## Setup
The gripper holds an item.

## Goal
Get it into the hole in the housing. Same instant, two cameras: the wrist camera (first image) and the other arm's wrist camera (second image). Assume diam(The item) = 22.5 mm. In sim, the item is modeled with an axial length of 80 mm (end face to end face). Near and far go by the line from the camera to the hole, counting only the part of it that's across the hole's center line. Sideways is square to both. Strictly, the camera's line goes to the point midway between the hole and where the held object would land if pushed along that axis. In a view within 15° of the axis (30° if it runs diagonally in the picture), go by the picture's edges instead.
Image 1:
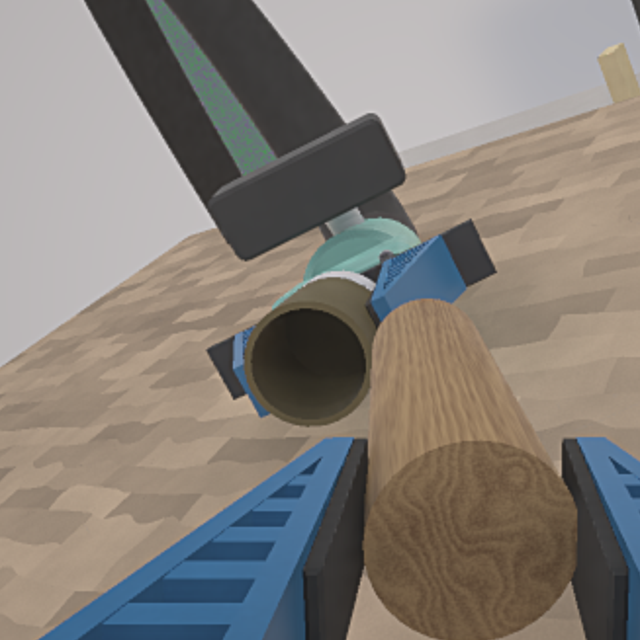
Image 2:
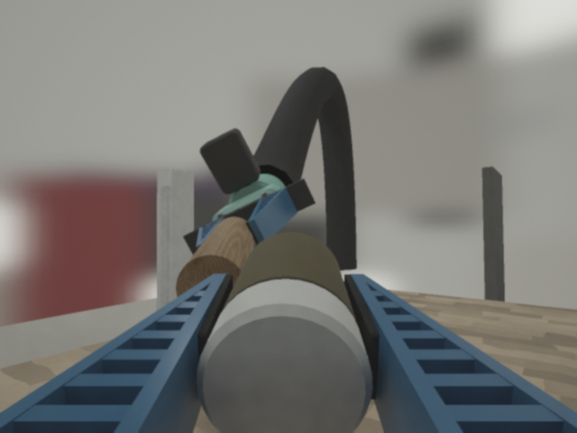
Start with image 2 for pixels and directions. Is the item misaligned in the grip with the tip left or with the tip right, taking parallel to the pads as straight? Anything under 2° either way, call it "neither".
right
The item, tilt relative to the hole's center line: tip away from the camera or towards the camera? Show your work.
Tip at [211, 288]
50 mm back along its center line: [228, 250]
If it were straight, that would be at [238, 245]
The difference has a component of 8.0 px away from the camera
At about 2.06 px/mm, that's 8.0 / 2.06 = 3.9 mm
Its rear end leans asin(3.9 / 50) = 4° that way, so its tip points towards the camera
=> towards
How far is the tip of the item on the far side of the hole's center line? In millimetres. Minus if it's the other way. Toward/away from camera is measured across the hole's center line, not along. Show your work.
Image 2: tip at [211, 288], hole at [291, 279]
Image 1: tip at [427, 352], hole at [308, 364]
Let g be the gap along the axis, d the offset away from image 2's camera, and s the offset to the right in image 2
s ≈ -21.9 mm
In image 2 it looks -4.8 mm out along the axis: 0.37 g - 0.89 d - 0.27 s = -4.8
In image 1 it looks 17.8 mm across the axis (right is positive): 0.99 d - 0.1 s = 17.8
Solving: g = 9.0 mm, d = 15.8 mm
=> 15.8
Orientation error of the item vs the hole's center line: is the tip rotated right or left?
right
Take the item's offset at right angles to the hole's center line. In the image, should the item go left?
No
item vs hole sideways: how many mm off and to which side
21.9 mm, left
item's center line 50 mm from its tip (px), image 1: [448, 439]
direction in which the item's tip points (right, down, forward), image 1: [-0.09, -0.18, 0.98]
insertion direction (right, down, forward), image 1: [0.01, -0.18, 0.98]
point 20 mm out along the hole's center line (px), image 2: [293, 258]
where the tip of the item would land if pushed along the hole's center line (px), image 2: [204, 300]
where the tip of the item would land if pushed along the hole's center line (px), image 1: [429, 342]
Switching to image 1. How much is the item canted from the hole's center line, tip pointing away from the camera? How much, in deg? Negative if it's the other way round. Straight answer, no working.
3
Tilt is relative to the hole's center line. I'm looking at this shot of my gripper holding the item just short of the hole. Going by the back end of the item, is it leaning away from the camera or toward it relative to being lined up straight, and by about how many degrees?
Toward the camera, 3°
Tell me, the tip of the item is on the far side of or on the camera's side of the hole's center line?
camera's side
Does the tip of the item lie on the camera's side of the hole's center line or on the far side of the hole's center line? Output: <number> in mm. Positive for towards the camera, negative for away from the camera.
16.4
